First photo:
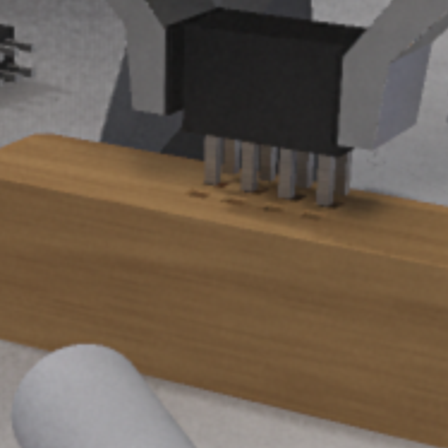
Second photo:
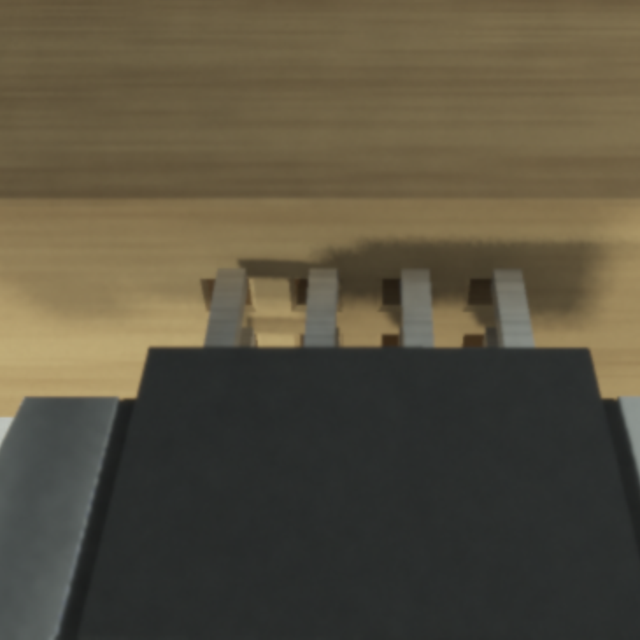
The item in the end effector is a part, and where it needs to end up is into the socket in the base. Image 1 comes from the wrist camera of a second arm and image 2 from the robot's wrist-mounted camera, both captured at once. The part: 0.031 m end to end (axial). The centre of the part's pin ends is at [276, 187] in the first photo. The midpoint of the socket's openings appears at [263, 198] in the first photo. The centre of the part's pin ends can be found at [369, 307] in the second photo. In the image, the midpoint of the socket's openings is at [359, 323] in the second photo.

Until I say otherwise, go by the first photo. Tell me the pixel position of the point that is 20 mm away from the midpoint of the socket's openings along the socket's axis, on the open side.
[267, 96]
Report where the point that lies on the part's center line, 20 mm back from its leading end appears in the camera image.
[281, 85]
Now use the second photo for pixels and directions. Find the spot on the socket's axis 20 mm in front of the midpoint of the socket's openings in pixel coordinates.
[357, 529]
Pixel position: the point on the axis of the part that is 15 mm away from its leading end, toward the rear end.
[368, 458]
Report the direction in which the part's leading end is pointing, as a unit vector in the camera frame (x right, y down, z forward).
[0.00, -0.65, 0.76]
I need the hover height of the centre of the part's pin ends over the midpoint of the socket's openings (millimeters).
1.3 mm
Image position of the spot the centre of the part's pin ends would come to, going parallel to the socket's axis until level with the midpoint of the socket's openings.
[369, 296]
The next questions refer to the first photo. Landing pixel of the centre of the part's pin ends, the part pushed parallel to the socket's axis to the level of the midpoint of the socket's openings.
[276, 194]
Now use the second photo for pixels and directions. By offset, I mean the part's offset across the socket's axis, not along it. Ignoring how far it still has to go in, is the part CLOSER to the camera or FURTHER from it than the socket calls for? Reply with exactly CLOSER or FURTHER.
CLOSER
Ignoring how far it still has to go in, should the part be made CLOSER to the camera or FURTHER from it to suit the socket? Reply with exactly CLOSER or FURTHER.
FURTHER
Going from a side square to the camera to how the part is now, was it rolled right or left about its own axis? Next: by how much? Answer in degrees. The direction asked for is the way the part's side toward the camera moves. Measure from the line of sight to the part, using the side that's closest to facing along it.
left, 0.1 deg
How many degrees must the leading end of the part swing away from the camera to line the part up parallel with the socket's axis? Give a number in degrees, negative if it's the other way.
-0.1
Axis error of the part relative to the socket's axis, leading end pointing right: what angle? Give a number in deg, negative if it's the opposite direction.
0.2
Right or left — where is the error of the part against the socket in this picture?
Right
